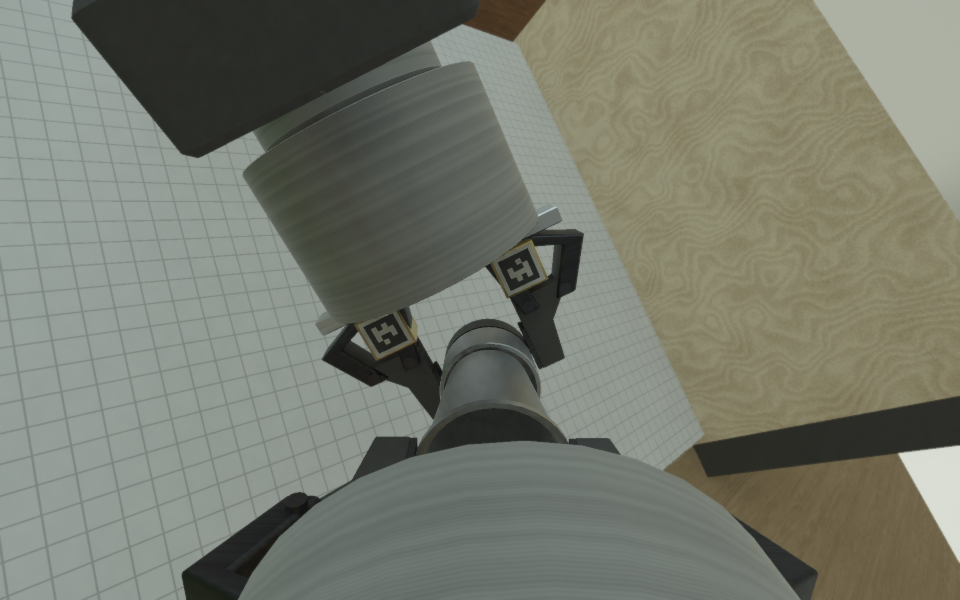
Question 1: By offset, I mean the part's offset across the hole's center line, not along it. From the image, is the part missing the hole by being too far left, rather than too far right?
Yes

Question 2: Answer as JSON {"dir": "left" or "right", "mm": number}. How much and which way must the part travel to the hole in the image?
{"dir": "right", "mm": 0.7}

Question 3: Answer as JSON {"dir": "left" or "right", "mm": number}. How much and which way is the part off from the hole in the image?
{"dir": "left", "mm": 0.7}

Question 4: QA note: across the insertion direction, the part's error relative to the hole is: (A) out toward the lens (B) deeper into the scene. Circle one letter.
A

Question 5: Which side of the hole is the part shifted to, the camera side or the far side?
The camera side, 2.0 mm.

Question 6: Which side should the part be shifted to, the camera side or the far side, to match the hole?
The far side, 2.0 mm.

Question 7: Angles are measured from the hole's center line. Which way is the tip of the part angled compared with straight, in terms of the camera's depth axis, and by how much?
Toward the camera, 4.1°
